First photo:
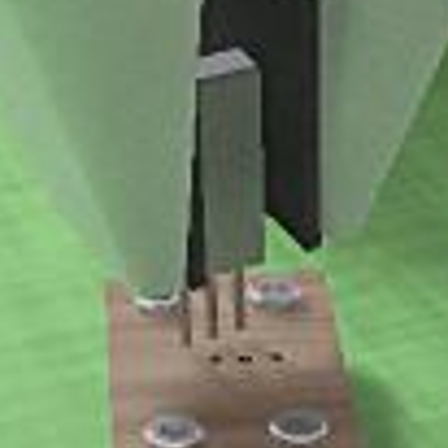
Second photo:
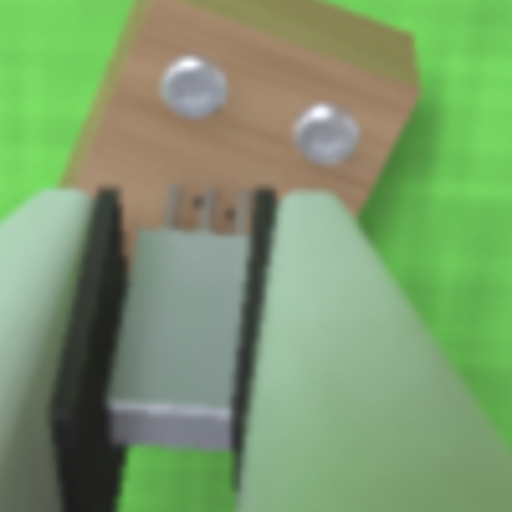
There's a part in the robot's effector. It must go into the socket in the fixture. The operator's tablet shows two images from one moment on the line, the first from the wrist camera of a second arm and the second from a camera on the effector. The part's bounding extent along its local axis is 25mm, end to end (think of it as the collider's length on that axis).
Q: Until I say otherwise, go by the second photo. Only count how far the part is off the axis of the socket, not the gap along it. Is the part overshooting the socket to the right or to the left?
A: left

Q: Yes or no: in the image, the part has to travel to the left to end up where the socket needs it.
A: No

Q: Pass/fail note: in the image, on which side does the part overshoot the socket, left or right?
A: Left

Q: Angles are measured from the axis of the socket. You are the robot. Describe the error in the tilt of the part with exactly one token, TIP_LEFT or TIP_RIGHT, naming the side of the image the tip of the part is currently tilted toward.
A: TIP_RIGHT

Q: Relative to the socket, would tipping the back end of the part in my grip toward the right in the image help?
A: Yes

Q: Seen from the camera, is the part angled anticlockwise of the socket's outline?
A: Yes

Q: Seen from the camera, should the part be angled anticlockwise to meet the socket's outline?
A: No

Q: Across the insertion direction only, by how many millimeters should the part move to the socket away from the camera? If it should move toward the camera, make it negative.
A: +2.7 mm

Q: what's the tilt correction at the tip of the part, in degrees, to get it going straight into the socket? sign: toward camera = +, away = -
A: -4°

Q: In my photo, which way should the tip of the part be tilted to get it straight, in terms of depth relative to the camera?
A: Away from the camera

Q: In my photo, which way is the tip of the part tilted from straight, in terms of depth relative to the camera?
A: Toward the camera
